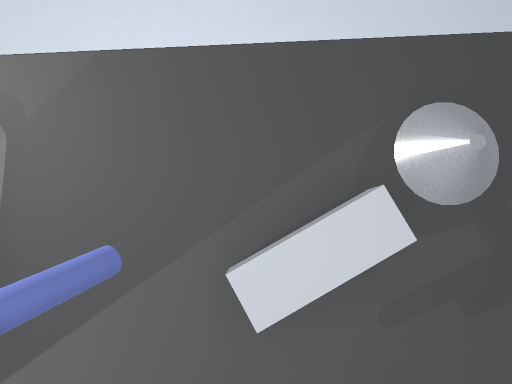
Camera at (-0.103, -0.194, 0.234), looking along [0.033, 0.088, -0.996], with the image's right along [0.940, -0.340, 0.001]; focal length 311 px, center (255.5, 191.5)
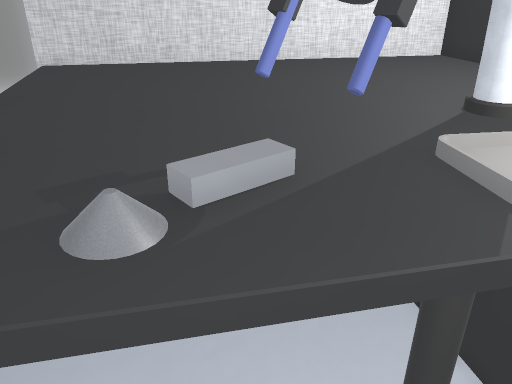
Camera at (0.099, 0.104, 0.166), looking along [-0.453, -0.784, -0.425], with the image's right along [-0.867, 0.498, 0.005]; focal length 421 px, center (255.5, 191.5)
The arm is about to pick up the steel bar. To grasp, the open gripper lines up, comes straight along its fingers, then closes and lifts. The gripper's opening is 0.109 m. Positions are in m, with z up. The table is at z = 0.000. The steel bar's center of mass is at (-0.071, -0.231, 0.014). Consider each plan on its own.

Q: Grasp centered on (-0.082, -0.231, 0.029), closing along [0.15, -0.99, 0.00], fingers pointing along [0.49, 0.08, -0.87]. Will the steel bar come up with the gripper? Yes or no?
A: No

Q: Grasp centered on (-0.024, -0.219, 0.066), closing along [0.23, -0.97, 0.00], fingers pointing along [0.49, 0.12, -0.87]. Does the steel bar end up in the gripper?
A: No.

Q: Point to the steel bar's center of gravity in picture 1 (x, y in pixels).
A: (317, 255)

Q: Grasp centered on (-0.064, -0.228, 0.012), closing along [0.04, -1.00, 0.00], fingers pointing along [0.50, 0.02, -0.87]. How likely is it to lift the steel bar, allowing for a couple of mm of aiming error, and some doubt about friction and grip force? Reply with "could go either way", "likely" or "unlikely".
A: likely

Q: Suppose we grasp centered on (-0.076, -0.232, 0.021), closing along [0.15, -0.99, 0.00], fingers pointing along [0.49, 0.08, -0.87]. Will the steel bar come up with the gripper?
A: Yes.

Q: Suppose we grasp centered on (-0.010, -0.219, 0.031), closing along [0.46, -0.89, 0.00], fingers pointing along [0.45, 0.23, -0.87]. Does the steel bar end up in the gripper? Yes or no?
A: No
